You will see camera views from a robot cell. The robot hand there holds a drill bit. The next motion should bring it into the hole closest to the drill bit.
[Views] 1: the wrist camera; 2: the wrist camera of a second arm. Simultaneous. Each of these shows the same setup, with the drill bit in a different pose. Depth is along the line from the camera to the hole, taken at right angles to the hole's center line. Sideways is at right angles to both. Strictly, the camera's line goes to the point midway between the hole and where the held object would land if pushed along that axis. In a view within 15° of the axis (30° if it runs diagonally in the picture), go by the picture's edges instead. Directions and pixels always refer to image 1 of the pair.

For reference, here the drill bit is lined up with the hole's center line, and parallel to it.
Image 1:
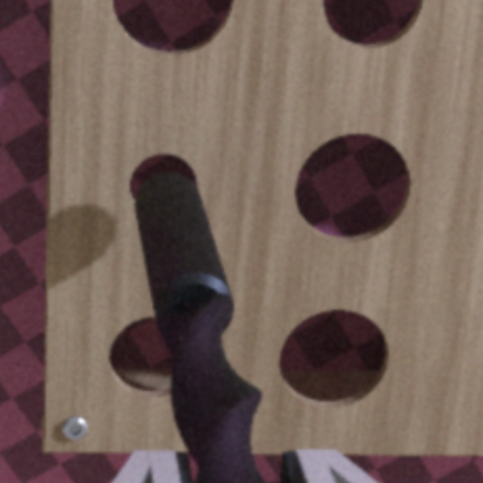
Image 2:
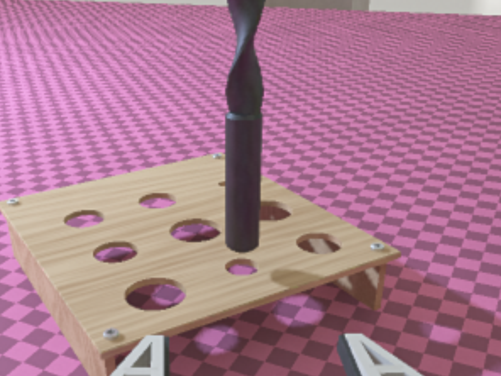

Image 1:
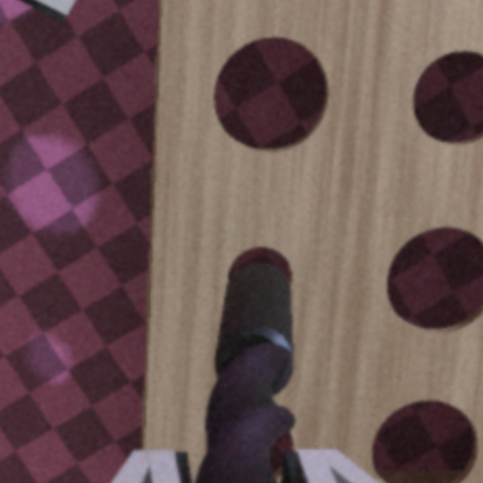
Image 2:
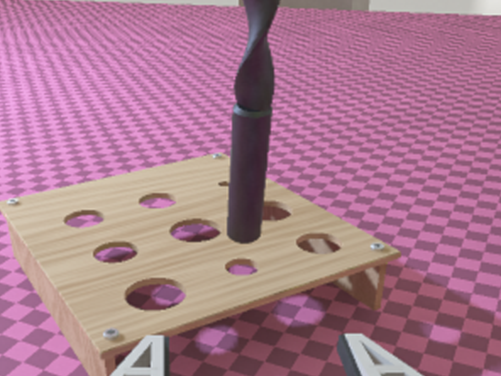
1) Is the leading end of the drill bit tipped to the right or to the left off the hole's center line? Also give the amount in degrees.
right, 7°

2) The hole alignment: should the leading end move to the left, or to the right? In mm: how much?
right, 1.4 mm

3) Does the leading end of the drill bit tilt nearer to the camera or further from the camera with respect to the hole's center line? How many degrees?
further, 7°

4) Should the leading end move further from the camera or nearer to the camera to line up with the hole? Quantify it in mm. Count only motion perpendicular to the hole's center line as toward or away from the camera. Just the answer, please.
further, 2.0 mm

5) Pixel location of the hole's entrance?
x=260, y=278

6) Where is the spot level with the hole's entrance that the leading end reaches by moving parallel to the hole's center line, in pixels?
x=247, y=272

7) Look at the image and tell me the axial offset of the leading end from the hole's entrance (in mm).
12.4 mm

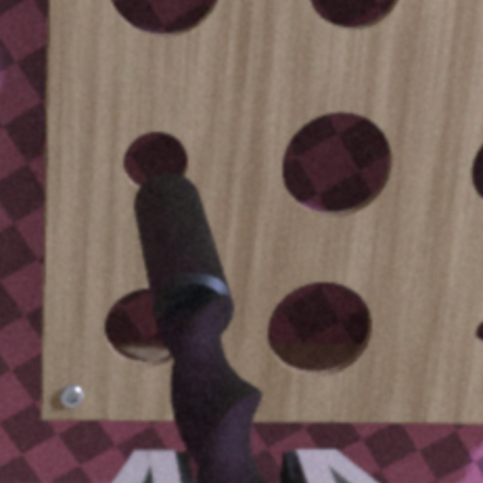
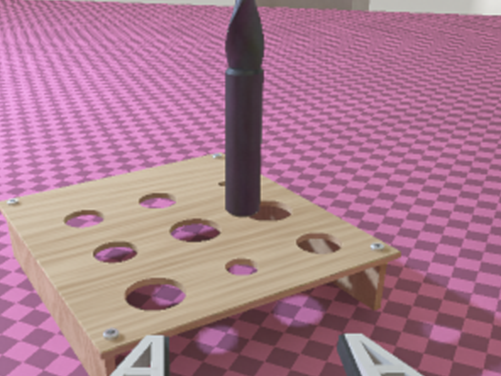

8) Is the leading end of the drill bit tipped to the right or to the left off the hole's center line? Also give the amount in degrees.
0°

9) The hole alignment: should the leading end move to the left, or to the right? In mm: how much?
left, 0.2 mm

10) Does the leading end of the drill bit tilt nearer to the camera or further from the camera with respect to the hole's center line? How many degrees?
0°

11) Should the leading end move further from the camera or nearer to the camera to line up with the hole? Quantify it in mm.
nearer, 0.1 mm

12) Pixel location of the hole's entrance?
x=155, y=162

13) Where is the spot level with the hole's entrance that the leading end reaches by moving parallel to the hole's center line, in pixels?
x=157, y=163

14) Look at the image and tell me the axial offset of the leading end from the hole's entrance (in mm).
19.3 mm

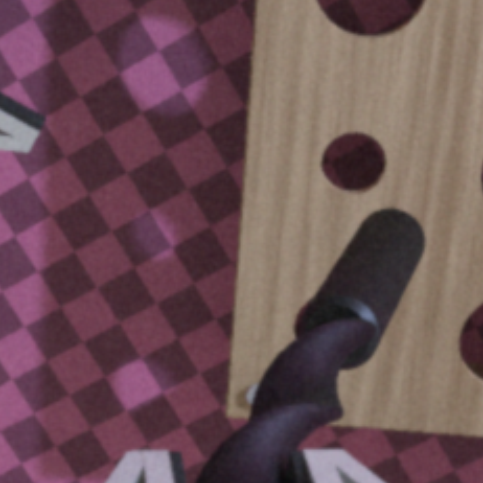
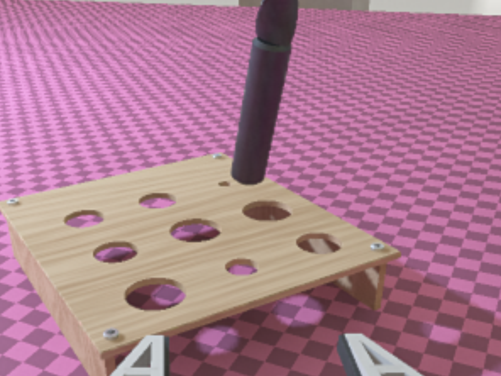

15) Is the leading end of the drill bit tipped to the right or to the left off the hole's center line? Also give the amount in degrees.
right, 13°

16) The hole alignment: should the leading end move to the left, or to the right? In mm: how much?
left, 3.1 mm

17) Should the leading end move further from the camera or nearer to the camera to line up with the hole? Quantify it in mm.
nearer, 5.7 mm

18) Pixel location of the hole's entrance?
x=353, y=163

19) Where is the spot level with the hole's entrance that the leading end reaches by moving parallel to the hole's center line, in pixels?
x=378, y=190

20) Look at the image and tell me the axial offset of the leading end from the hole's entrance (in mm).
27.9 mm

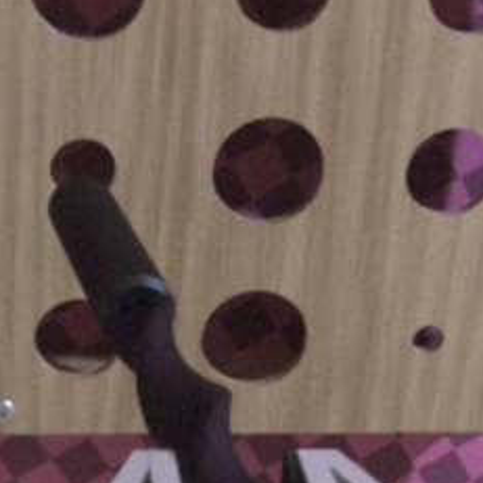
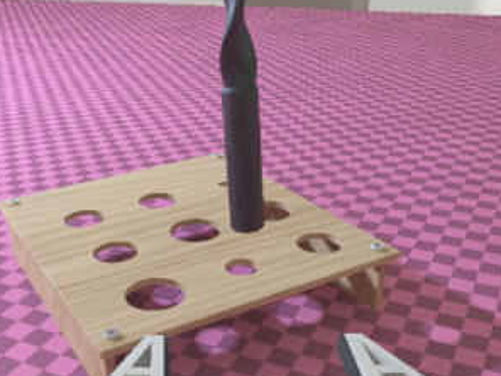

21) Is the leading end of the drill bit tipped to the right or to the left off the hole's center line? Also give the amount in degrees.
left, 7°

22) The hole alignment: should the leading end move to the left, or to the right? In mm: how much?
right, 1.5 mm

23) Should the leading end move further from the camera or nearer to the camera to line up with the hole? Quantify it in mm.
nearer, 0.8 mm

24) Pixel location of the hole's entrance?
x=83, y=170

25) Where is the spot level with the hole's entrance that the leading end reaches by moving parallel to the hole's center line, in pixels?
x=75, y=176

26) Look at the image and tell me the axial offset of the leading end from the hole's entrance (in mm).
13.9 mm
